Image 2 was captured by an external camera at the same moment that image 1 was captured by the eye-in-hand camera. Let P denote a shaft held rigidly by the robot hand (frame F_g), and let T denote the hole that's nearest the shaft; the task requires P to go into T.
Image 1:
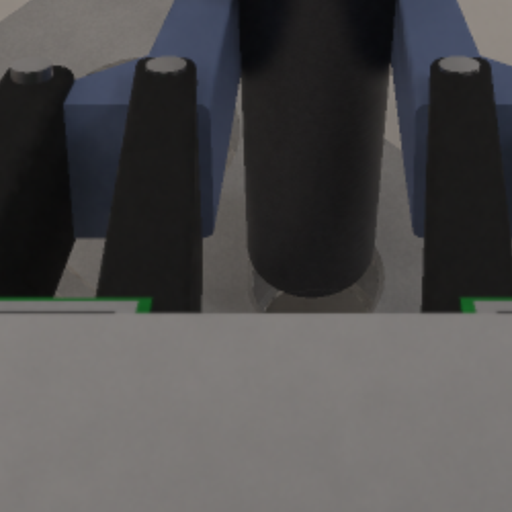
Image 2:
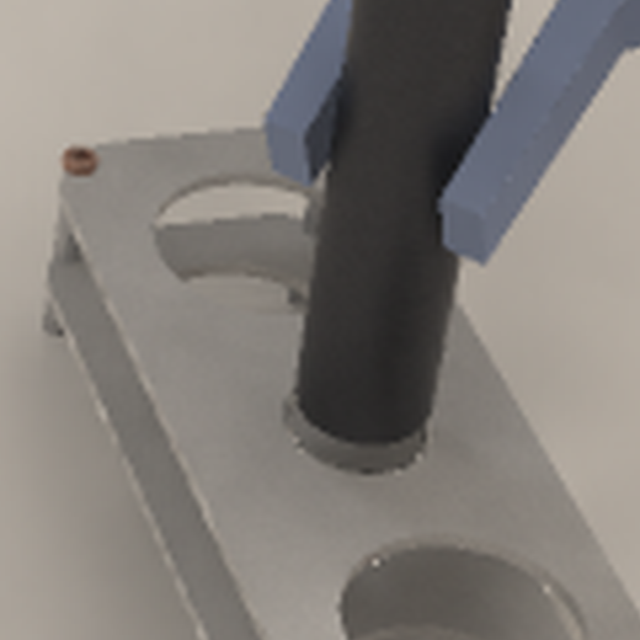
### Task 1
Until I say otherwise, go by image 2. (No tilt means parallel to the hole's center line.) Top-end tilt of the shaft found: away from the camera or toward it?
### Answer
The top end is tilted 3° toward the camera.

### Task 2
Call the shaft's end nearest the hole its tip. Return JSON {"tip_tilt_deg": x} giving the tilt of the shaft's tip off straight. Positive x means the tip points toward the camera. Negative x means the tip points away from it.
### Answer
{"tip_tilt_deg": -3}

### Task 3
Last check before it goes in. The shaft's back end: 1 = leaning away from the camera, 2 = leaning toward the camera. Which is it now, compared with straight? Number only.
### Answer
2

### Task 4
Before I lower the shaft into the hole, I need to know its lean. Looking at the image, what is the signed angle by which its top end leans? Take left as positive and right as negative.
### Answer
3°

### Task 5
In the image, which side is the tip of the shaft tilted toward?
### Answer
Right

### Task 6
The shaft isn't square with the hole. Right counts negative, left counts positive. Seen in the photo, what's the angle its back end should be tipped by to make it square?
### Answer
-3°

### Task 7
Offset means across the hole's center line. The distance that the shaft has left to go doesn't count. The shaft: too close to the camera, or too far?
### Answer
Too close

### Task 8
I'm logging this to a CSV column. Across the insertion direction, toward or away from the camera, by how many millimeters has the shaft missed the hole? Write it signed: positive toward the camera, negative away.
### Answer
2.5
